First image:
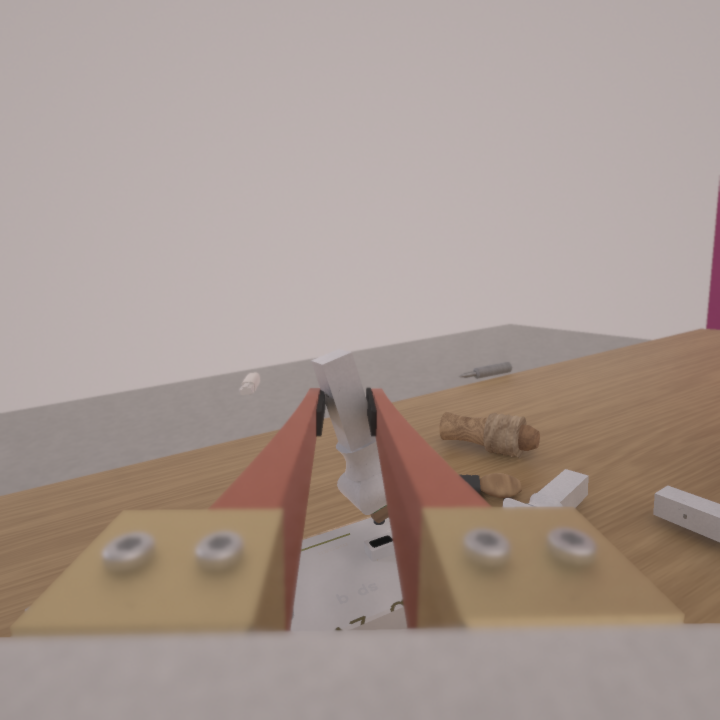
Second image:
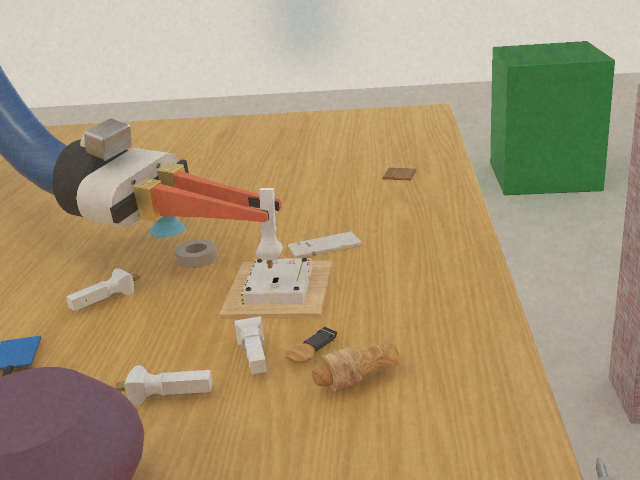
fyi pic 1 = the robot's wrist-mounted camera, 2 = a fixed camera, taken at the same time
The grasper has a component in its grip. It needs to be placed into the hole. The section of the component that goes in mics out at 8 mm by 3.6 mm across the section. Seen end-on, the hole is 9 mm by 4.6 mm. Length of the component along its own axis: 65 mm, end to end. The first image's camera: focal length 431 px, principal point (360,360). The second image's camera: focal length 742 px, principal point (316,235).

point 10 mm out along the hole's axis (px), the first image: (379,517)

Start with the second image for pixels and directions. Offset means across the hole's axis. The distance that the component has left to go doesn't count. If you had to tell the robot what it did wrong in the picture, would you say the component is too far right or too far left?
I'd say it's too far left.

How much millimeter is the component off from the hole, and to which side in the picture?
3.1 mm to the left
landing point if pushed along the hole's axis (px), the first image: (385,545)
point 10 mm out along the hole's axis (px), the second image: (274,269)
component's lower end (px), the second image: (270,267)
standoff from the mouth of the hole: 11.7 mm
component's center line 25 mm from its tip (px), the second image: (268,237)
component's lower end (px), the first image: (383,517)
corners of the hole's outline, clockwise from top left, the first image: (367,541), (388,534), (394,540), (373,548)
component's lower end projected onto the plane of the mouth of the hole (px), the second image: (271,280)
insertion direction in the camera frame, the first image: [0.08, 0.97, 0.21]
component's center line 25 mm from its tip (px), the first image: (364,459)

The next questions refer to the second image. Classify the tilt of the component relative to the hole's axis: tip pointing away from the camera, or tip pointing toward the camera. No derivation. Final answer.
toward

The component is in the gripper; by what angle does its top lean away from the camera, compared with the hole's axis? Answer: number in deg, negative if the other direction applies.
+11.6
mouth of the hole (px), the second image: (275,280)
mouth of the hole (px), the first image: (381,541)

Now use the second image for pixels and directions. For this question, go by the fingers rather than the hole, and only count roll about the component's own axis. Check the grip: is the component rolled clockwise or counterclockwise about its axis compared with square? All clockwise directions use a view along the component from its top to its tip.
counterclockwise

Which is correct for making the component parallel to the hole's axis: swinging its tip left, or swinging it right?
right

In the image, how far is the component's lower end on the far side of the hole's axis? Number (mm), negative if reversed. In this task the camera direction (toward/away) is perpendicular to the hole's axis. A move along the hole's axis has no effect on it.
+0.4

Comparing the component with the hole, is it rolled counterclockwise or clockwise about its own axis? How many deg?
3.4° counterclockwise

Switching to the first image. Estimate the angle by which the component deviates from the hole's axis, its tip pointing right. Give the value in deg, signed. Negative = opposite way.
+11.6

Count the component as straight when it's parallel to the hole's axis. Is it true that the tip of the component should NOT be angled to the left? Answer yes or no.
no

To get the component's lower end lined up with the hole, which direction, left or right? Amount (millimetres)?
1.6 mm left

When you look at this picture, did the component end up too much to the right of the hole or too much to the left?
right
